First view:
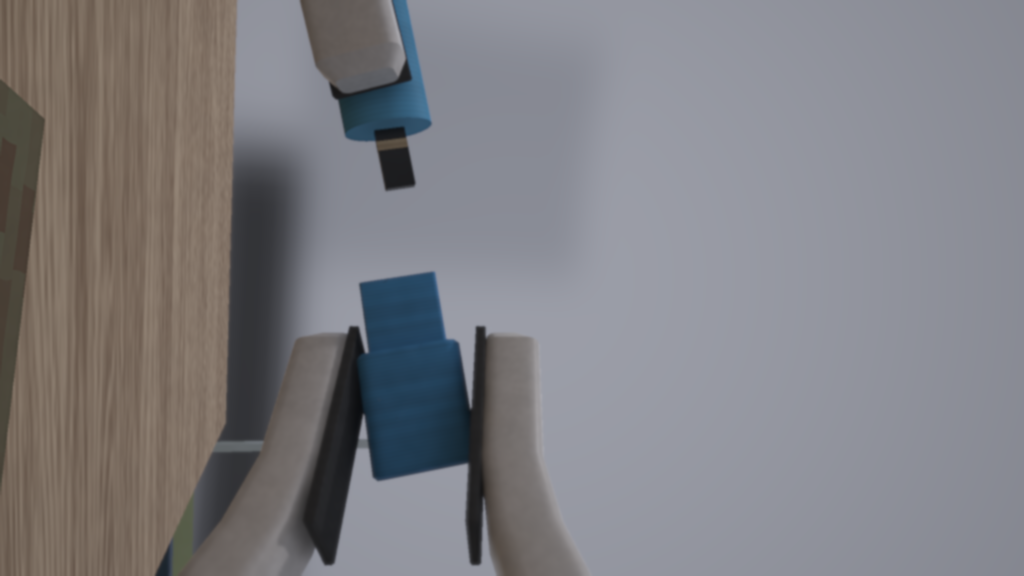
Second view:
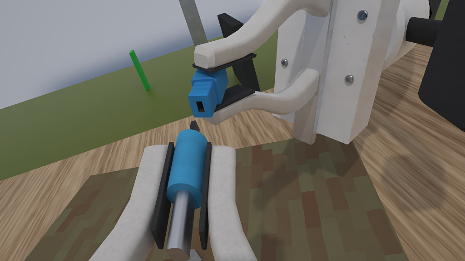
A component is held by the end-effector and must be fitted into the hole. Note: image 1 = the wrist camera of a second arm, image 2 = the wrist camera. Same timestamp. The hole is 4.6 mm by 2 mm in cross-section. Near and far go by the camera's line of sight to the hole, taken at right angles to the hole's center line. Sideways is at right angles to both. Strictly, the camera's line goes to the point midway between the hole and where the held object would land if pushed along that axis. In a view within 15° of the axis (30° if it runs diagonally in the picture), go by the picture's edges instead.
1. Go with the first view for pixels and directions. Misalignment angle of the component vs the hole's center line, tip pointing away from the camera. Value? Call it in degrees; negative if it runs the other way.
10
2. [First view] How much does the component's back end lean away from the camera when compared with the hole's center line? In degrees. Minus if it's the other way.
-10
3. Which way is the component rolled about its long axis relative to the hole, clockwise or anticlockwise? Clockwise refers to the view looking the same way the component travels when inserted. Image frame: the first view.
anticlockwise
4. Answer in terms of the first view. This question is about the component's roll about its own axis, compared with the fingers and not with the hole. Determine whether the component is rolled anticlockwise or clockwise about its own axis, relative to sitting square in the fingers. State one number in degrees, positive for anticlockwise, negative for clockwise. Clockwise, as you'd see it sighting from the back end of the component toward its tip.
15
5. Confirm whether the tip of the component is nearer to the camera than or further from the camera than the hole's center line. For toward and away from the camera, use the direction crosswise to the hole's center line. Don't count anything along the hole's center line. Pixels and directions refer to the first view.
nearer
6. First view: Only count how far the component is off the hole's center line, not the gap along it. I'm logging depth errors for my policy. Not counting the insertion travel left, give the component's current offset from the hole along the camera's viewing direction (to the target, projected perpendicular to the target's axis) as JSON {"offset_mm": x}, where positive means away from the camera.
{"offset_mm": -2.2}
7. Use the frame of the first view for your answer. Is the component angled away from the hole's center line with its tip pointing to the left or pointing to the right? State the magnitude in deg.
right, 2°
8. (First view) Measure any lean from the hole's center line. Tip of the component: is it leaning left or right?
Right.
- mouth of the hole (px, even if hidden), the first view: [398, 283]
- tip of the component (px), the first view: [400, 188]
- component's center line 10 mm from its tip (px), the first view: [386, 116]
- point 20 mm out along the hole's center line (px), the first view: [377, 147]
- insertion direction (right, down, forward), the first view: [0.19, 0.96, -0.23]
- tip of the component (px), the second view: [195, 125]
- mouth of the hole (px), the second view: [200, 107]
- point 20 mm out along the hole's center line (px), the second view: [184, 146]
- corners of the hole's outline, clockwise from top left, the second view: [196, 101], [201, 101], [204, 111], [199, 112]
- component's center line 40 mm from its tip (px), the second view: [178, 246]
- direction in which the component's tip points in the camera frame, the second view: [0.00, -0.67, 0.74]
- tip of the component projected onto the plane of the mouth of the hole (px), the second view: [204, 101]
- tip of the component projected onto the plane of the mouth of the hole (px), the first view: [414, 276]
